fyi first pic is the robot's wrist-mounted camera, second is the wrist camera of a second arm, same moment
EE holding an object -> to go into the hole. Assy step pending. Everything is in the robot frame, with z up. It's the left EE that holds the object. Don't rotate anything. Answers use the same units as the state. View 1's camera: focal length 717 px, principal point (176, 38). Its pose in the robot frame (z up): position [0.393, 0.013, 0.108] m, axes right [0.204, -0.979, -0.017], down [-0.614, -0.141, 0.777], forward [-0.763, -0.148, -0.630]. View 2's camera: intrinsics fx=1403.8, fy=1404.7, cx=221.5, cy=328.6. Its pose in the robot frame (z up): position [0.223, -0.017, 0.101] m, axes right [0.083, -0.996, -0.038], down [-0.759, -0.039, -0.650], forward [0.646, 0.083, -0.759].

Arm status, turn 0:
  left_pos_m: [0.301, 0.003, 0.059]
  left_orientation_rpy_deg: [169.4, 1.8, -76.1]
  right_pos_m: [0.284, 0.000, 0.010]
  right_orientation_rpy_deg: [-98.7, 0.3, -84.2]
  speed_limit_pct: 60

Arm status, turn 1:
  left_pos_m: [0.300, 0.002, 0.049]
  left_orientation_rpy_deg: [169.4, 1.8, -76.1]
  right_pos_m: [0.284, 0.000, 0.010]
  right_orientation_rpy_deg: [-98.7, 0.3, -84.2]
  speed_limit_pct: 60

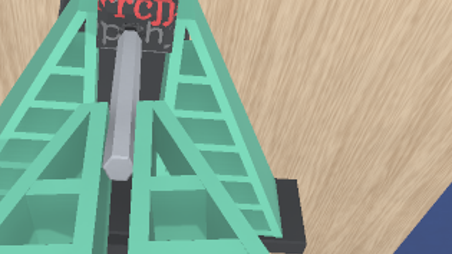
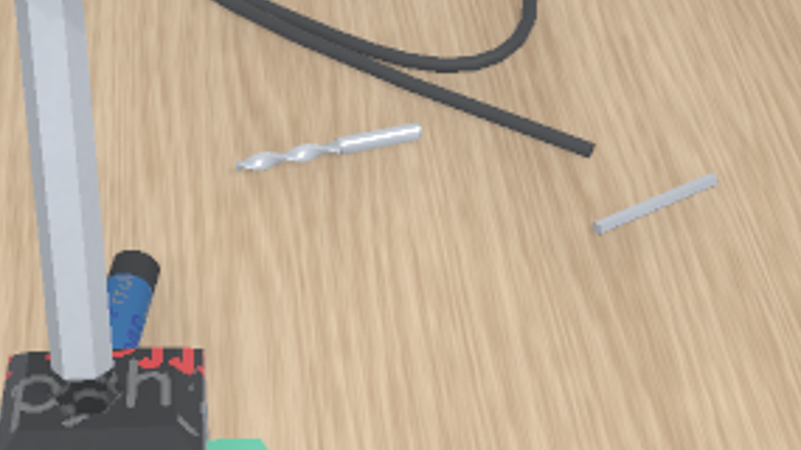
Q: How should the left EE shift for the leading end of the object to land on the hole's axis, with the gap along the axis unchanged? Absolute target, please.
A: [0.300, 0.002, 0.049]
